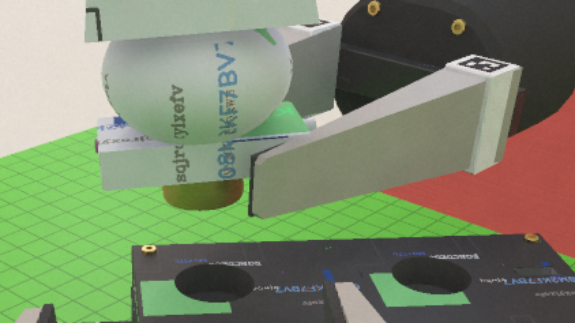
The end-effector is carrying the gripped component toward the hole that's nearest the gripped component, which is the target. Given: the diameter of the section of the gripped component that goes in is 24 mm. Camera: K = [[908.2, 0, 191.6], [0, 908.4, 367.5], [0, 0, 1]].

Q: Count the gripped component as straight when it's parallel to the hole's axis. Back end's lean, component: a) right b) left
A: b
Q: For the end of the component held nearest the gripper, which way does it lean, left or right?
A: left
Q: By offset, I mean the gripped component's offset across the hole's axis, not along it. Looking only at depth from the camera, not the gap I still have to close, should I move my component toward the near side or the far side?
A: Toward the near side.
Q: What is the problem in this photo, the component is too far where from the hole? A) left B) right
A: A
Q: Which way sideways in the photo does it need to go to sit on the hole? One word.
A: right
